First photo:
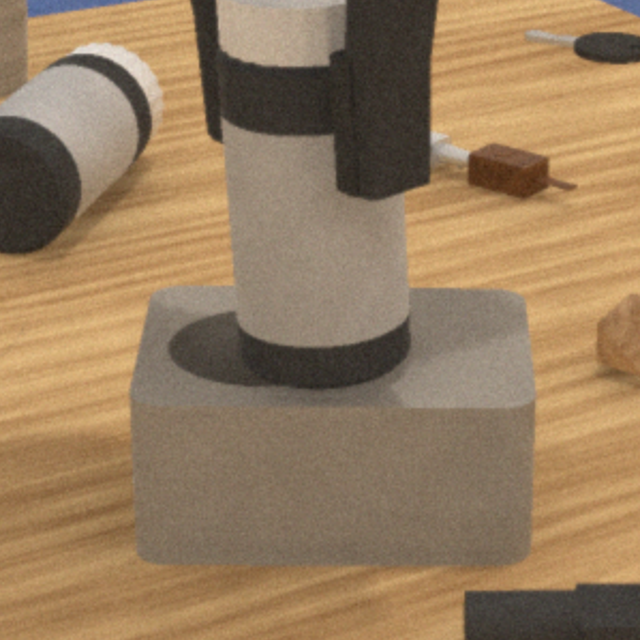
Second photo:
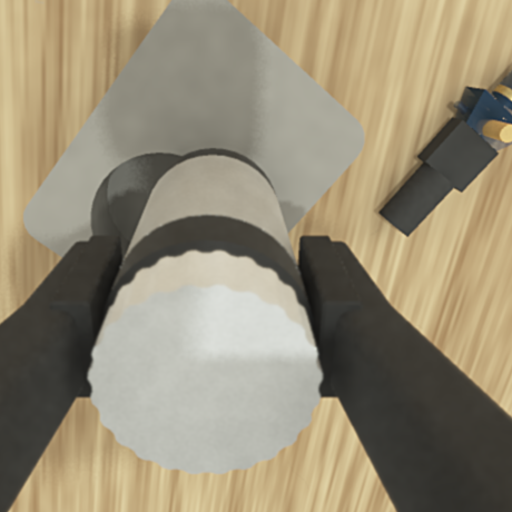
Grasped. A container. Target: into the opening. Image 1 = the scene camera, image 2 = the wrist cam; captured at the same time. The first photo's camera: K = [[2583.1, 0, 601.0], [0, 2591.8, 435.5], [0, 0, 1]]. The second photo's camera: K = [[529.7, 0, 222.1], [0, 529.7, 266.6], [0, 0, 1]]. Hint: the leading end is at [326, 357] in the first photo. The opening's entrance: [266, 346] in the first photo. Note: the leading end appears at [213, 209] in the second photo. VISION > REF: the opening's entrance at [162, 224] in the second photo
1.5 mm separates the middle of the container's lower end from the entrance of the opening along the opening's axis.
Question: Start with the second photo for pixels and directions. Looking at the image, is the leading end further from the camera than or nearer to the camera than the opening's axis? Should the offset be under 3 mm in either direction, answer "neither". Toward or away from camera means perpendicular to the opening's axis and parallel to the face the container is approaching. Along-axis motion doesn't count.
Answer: nearer

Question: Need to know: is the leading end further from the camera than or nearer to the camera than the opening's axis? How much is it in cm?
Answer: 0.69 cm nearer

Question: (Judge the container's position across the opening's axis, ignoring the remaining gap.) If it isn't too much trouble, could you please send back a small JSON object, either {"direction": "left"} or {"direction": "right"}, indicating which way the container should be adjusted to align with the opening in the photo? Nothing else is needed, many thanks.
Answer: {"direction": "left"}

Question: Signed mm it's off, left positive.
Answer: -14.6 mm

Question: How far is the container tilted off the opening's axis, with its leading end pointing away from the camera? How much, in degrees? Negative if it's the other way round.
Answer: -2.7

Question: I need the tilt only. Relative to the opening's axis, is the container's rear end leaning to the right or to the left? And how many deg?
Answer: 1.2° left
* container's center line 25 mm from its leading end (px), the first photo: [319, 251]
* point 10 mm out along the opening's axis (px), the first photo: [265, 304]
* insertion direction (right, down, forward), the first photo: [-0.04, 0.90, 0.43]
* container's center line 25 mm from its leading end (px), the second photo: [212, 241]
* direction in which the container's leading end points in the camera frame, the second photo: [0.00, -0.42, 0.91]
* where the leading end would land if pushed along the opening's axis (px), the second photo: [213, 208]
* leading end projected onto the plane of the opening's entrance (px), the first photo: [326, 363]

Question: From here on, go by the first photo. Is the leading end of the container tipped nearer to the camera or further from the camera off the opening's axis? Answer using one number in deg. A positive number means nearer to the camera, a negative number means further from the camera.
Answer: -0.3

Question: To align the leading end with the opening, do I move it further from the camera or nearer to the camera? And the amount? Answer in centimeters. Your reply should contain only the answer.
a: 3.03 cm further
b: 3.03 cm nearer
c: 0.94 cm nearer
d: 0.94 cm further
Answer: d

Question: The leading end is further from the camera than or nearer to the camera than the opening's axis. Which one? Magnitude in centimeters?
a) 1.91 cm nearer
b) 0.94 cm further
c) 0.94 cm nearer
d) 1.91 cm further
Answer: c

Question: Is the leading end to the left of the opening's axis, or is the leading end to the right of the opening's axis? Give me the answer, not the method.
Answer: right

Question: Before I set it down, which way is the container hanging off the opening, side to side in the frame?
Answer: Right
